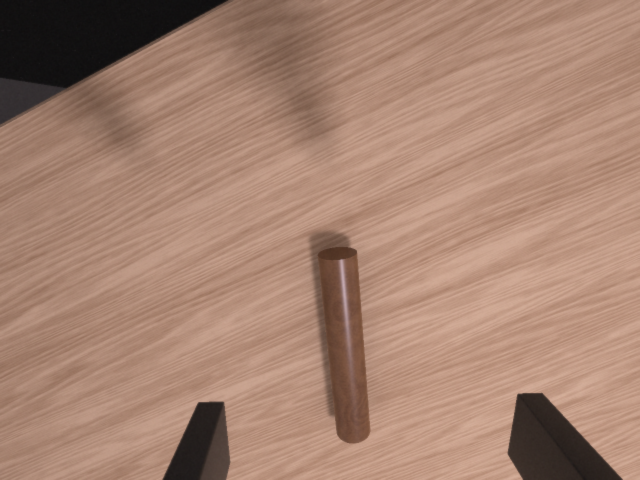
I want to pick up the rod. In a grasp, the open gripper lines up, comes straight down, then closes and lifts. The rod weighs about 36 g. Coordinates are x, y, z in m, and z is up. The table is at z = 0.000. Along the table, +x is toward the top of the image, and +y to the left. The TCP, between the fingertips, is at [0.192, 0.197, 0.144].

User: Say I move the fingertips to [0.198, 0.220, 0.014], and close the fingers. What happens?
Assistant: It's held firmly, and lifts cleanly.

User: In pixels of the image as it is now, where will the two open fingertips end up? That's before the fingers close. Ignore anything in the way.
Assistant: [234, 257] and [366, 254]

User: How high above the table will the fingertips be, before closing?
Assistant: 0.014 m

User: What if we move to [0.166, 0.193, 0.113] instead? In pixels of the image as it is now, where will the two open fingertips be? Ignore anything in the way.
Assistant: [261, 424] and [470, 418]

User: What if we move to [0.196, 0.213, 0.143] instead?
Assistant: [168, 419] and [454, 411]

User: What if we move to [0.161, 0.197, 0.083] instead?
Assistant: [260, 382] and [433, 378]

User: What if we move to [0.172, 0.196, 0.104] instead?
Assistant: [255, 395] and [455, 390]
